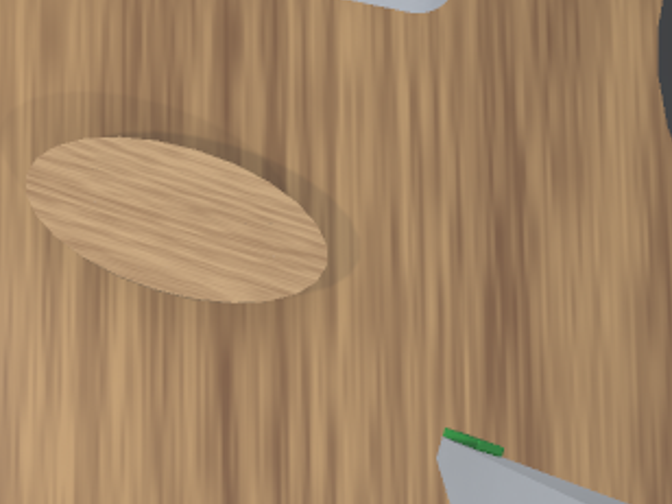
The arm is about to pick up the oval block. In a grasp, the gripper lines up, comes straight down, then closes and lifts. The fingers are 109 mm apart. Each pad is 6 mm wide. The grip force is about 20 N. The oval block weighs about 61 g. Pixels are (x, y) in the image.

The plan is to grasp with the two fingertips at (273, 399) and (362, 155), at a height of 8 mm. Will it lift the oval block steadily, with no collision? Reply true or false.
false
